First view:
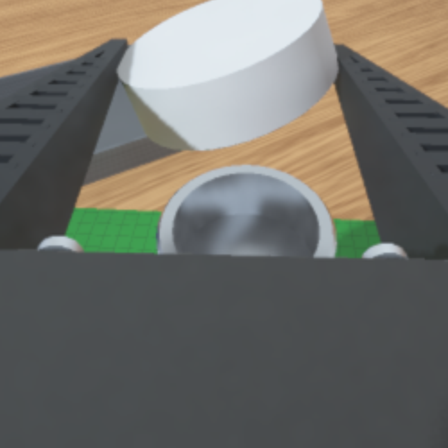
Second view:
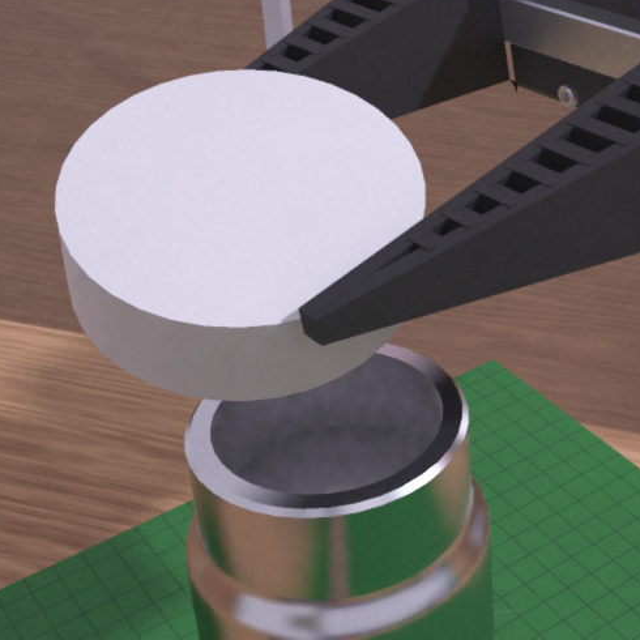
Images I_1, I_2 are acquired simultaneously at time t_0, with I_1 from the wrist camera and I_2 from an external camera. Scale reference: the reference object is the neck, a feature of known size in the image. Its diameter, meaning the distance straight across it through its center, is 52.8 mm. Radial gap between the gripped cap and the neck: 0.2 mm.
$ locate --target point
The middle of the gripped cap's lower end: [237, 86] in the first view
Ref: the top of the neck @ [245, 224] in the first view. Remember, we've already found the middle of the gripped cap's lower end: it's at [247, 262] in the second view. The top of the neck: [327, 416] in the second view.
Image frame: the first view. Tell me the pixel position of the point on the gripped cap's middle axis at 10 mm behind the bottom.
[226, 55]
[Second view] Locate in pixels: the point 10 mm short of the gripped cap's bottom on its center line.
[245, 220]
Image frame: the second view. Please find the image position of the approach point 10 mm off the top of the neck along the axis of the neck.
[322, 372]
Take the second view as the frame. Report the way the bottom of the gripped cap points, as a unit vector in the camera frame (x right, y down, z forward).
[-0.10, 0.72, 0.68]
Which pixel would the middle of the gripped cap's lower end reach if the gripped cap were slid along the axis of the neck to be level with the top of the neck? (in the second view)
[271, 451]
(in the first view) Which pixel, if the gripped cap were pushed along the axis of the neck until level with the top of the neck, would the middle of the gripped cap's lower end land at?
[239, 191]
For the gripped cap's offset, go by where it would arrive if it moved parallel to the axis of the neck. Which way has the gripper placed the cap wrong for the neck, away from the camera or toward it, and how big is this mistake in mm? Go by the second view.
Toward the camera, 7.9 mm.
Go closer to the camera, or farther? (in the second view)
Farther.
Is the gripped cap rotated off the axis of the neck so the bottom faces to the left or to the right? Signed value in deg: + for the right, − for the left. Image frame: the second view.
-4
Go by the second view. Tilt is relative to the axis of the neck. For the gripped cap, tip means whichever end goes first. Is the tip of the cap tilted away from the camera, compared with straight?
Yes
